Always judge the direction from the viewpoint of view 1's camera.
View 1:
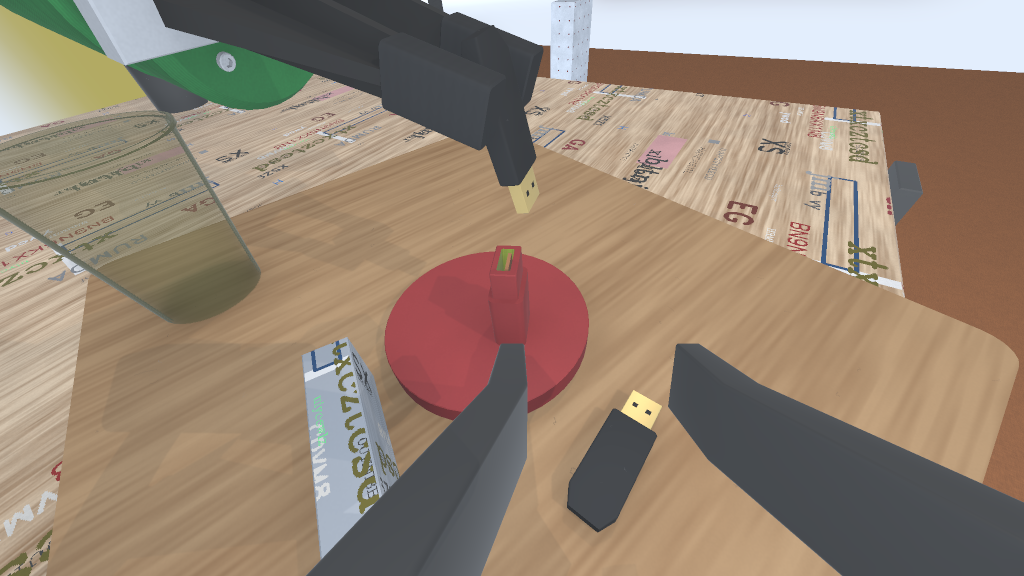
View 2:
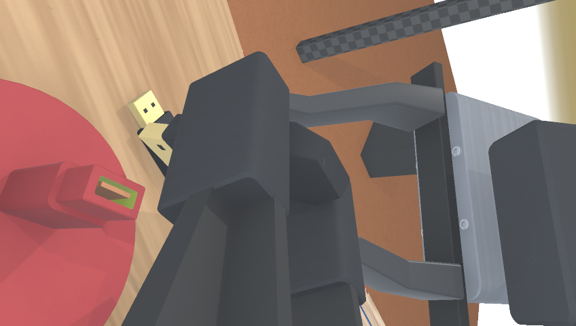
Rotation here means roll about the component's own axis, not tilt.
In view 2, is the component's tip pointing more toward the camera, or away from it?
Away
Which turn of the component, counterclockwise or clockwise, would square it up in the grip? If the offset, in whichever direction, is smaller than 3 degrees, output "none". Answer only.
none
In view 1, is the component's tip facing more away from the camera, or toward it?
Away
